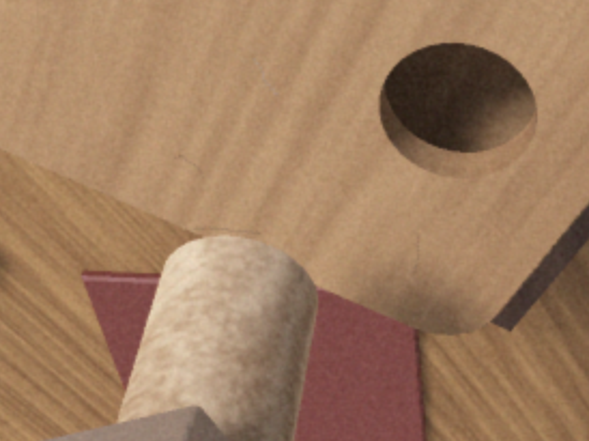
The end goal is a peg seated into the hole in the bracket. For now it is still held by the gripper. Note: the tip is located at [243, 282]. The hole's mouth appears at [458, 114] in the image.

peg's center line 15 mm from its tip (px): [213, 408]
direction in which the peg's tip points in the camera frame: [0.02, -0.79, 0.61]
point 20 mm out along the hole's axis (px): [439, 245]
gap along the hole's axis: 20.0 mm
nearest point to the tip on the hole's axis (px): [439, 245]
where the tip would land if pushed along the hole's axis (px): [283, 151]
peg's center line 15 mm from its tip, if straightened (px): [206, 402]
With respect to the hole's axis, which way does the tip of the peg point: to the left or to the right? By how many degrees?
left, 2.3°
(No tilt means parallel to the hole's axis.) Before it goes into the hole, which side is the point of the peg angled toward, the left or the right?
It's angled toward the left.
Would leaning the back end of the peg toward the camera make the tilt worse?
No
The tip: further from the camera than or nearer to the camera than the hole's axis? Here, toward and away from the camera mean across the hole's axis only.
further
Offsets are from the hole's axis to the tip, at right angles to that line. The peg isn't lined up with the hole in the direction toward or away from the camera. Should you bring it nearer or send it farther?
Nearer
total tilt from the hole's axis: 3.3°
